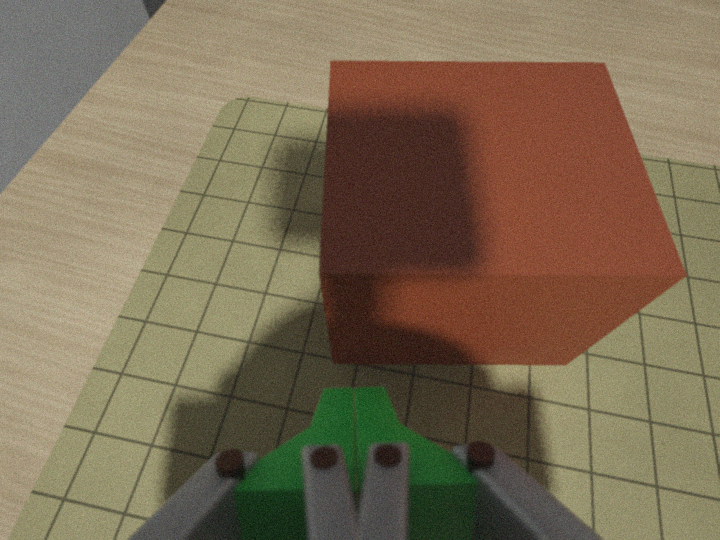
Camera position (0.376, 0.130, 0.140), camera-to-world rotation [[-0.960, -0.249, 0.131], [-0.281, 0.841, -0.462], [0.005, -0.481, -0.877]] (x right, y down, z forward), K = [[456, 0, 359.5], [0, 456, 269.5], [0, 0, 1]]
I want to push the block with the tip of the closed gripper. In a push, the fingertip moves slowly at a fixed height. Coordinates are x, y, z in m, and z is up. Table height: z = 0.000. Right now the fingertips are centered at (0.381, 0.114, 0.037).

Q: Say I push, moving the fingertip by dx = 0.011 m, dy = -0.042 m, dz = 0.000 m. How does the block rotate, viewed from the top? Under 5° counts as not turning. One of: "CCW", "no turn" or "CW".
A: CW

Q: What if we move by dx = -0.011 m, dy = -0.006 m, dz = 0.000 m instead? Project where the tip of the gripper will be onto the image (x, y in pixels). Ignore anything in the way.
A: (412, 418)
